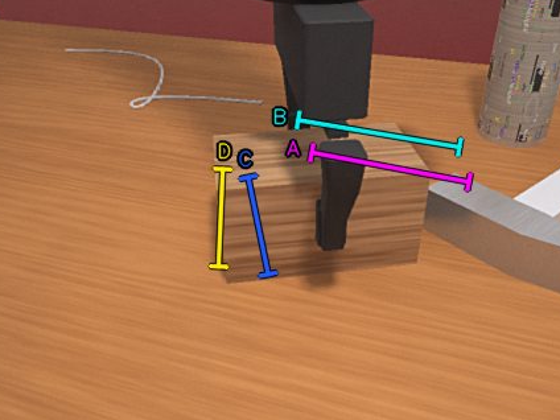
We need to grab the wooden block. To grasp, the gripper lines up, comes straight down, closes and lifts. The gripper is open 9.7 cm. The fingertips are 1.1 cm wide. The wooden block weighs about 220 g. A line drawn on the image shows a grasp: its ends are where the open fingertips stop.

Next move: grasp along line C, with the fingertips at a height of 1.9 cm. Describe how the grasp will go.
It's held firmly, and lifts cleanly.
